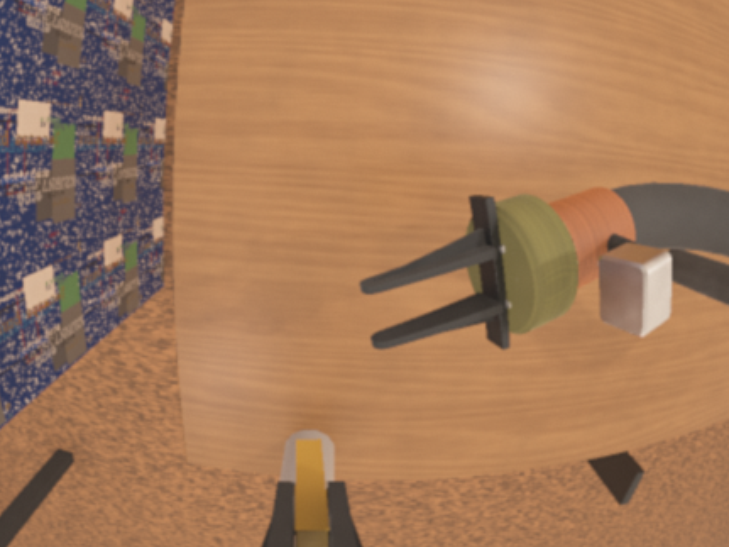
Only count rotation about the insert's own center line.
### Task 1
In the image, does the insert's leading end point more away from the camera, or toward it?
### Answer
Away
